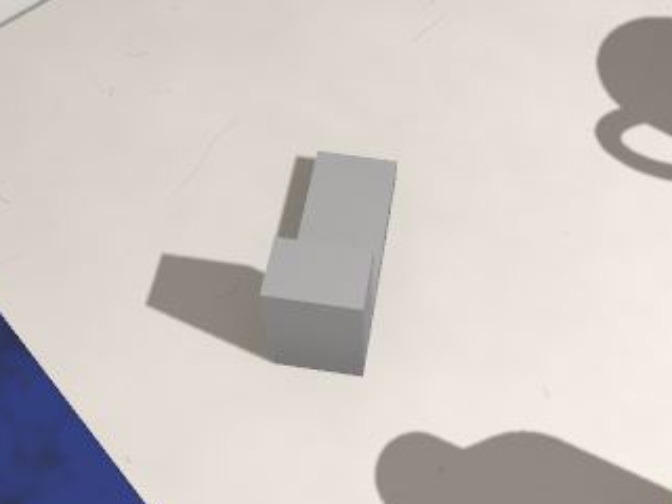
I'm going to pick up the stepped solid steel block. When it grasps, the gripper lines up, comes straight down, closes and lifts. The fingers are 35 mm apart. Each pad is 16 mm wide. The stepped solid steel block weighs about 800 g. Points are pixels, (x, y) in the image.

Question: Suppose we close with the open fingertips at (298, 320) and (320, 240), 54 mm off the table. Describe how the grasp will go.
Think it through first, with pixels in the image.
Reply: Way in: clear.
The fingers overlap it by 11 mm from their tips.
Width at the pads: 24 mm
Once gripped, the pads press on it head-on.
Weight: about 800 g
Center of mass: (330, 277), 20 mm horizontally from the middle of where it's gripped
The pads can hold that.
Answer: It's held firmly, and lifts cleanly.
